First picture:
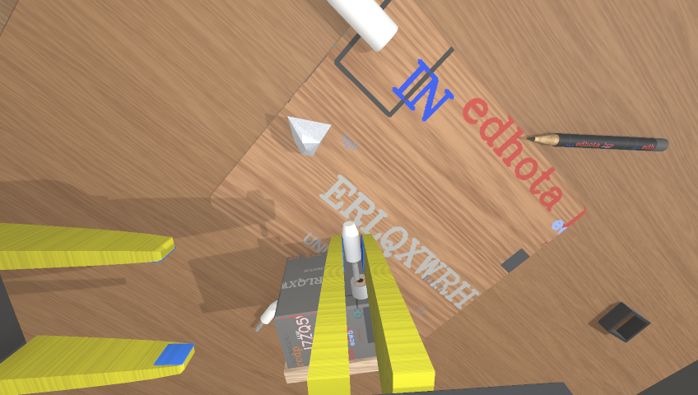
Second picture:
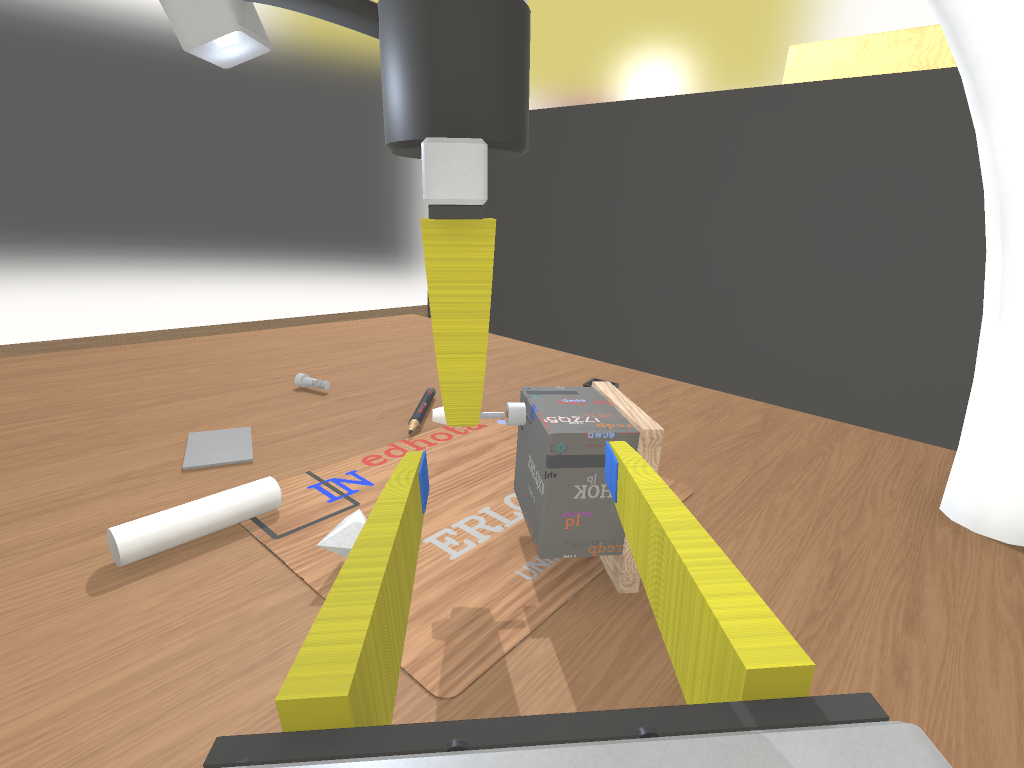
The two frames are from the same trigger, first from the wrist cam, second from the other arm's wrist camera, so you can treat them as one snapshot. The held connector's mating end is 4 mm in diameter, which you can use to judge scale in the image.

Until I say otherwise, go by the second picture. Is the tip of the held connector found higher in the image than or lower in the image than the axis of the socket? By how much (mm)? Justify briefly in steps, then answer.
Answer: Tip at x=505, y=415, socket at x=506, y=414
Gap along the axis ≈ 1.4 mm
Pushed straight in, it lands at x=507, y=415
Its miss has a component of 1.0 px down in the image
Scale that way ≈ 1.62 px/mm
Offset = 1.0 / 1.62 = 0.6 mm
Final answer: Lower, 0.6 mm
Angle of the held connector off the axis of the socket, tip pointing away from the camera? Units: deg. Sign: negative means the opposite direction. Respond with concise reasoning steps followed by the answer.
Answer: If it were straight, the held connector would be seen about 80° from end-on
It's seen about 80° from end-on
Its back end leans 80 - 80 = 0°
Final answer: 0
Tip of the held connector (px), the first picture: x=357, y=279
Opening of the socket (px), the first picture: x=360, y=280
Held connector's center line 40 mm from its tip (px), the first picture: x=349, y=229
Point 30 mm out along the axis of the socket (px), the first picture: x=354, y=243
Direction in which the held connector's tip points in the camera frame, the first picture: [0.13, 0.91, 0.40]
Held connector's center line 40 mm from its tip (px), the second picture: x=439, y=415
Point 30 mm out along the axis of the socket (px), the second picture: x=458, y=414
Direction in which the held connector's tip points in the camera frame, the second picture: [0.98, 0.01, 0.19]
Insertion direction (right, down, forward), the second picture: [0.98, 0.01, 0.19]
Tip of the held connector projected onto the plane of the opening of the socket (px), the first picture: x=357, y=281
